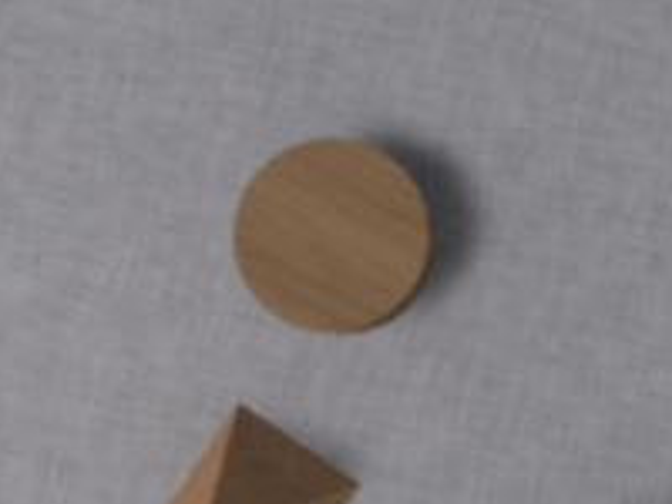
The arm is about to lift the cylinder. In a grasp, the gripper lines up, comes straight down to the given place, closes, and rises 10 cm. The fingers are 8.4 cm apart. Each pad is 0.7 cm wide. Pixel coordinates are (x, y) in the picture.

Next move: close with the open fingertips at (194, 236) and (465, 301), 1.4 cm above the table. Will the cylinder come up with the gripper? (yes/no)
yes
